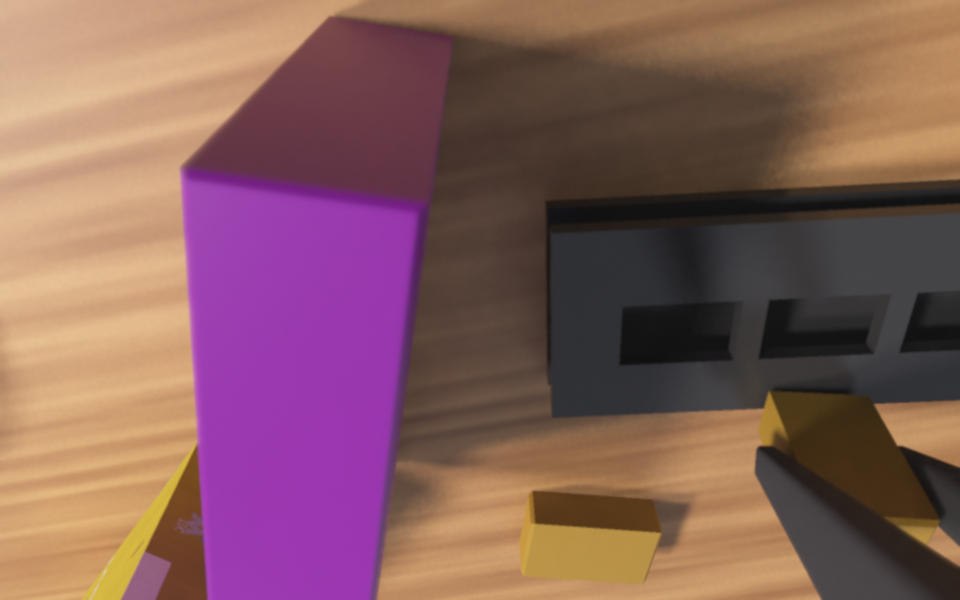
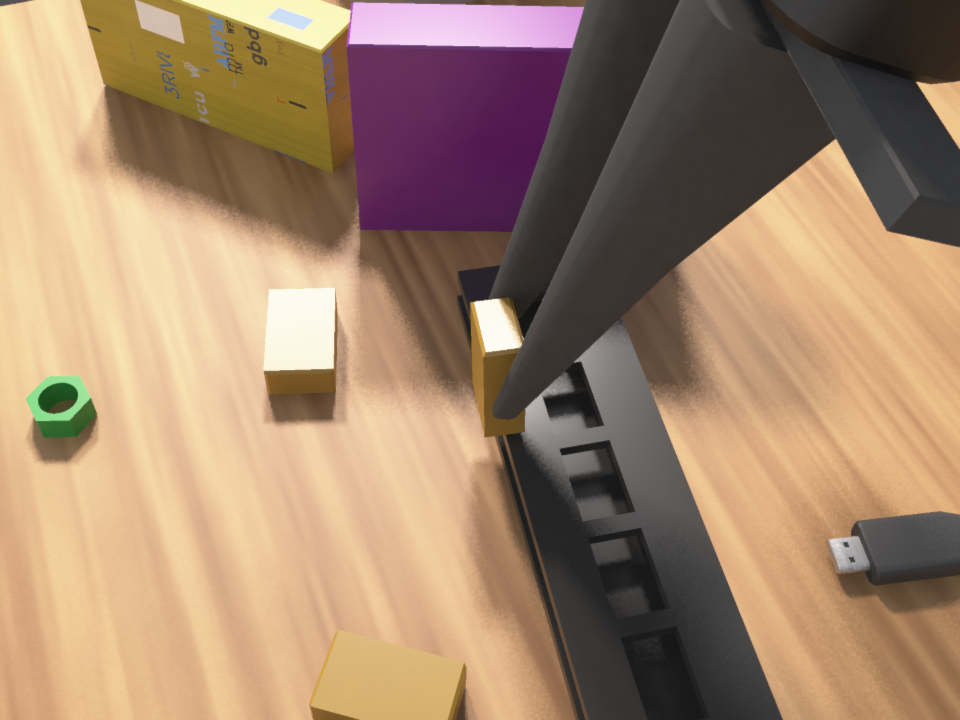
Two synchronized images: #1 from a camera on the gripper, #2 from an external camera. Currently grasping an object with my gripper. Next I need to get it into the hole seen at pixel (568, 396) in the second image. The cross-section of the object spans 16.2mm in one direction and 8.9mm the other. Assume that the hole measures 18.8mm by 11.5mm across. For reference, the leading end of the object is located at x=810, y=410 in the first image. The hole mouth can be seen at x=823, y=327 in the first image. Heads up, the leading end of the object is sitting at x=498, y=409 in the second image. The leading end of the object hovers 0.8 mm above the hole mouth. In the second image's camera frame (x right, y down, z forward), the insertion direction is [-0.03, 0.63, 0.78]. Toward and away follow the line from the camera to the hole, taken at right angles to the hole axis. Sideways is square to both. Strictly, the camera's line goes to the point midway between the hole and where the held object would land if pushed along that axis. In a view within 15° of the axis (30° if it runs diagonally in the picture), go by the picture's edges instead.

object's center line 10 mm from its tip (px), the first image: x=830, y=453
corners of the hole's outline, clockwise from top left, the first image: x=769, y=299, x=891, y=293, x=874, y=354, x=758, y=359
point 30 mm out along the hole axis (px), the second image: x=581, y=309
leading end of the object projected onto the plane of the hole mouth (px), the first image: x=808, y=407
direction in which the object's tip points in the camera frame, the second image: [0.01, 0.68, 0.73]
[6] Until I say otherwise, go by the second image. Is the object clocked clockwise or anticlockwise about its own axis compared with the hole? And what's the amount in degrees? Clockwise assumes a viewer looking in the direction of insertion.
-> 3° clockwise
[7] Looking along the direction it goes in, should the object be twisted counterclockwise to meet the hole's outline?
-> Yes.
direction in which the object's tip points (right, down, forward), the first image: [0.08, -0.55, 0.83]
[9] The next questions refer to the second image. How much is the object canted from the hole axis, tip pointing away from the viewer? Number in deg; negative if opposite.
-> -4
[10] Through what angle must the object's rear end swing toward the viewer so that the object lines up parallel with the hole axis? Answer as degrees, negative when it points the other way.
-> 4
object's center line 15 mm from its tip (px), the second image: x=498, y=363
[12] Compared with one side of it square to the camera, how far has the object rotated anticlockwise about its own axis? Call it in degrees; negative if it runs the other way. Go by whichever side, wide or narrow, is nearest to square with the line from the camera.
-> 10
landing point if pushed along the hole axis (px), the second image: x=498, y=411
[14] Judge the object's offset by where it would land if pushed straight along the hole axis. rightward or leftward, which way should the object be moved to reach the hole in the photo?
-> rightward
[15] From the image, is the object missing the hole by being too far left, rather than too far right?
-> Yes
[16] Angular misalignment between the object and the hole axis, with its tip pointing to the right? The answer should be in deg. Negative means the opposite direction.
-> 3
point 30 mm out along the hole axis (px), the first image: x=922, y=462
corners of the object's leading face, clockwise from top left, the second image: x=476, y=387, x=508, y=382, x=520, y=432, x=487, y=436
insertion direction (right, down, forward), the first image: [0.00, -0.52, 0.85]
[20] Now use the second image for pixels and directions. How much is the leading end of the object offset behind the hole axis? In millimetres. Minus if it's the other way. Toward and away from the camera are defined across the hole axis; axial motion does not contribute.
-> -6
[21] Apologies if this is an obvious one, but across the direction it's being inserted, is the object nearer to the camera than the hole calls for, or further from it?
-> nearer
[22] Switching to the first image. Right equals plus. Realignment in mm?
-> 9 mm
